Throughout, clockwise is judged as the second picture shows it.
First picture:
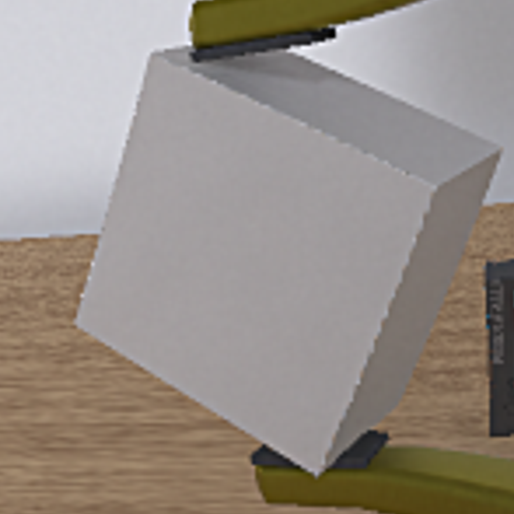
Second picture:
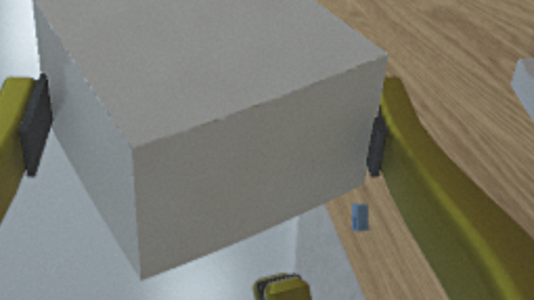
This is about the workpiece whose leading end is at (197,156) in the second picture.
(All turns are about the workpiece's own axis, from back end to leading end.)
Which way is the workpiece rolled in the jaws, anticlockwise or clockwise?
Anticlockwise
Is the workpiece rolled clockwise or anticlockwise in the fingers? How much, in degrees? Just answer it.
29.0° anticlockwise
